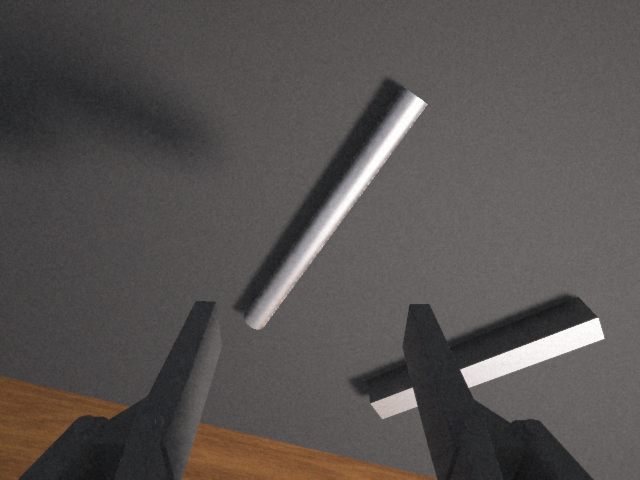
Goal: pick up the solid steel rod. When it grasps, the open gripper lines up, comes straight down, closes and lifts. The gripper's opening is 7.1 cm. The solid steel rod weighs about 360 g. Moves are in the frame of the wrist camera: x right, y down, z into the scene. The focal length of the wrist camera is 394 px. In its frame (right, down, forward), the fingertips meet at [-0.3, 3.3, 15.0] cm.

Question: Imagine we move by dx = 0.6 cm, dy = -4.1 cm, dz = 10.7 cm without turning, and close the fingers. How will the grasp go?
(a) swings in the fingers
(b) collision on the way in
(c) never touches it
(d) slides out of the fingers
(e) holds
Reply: d

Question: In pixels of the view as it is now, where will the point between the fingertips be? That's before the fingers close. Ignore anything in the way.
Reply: [324, 226]
